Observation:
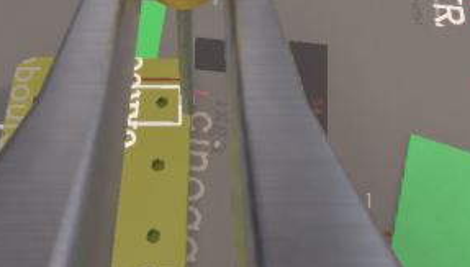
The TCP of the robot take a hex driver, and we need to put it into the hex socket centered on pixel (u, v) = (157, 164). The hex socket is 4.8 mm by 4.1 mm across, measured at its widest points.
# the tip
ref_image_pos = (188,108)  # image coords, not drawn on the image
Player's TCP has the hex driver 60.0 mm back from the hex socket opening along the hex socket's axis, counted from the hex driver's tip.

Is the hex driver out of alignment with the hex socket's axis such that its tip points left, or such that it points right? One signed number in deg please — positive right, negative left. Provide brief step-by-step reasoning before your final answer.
Tip at (188,108)
50 mm back along its center line: (184,8)
If it were straight, that would be at (183,4)
The difference has a component of 0.7 px right
At about 4.52 px/mm, that's 0.7 / 4.52 = 0.2 mm
Its top leans asin(0.2 / 50) = 0° that way
Answer: 0

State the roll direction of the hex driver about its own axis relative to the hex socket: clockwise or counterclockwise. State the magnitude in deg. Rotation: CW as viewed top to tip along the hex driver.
Unclear from this view: somewhere between 11° clockwise and 23° counterclockwise. I'd look again from closer, or from another side.

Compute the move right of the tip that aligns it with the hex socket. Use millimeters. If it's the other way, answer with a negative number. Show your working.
Tip at (188,108), hex socket at (157,164)
Gap along the axis ≈ 60.0 mm
Pushed straight in, it lands at (191,191)
Its miss has a component of 31.6 px right
Scale that way ≈ 2.96 px/mm
Offset = 31.6 / 2.96 = 10.7 mm
Answer: -10.7

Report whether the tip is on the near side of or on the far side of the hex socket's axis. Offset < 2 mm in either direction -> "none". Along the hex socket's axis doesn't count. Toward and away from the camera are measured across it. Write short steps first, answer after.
Tip at (188,108), hex socket at (157,164)
Gap along the axis ≈ 60.0 mm
Pushed straight in, it lands at (191,191)
Its miss has a component of 30.2 px to the near side
Scale that way ≈ 2.92 px/mm
Offset = 30.2 / 2.92 = 10.3 mm
Answer: near side
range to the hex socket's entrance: 26.3 cm
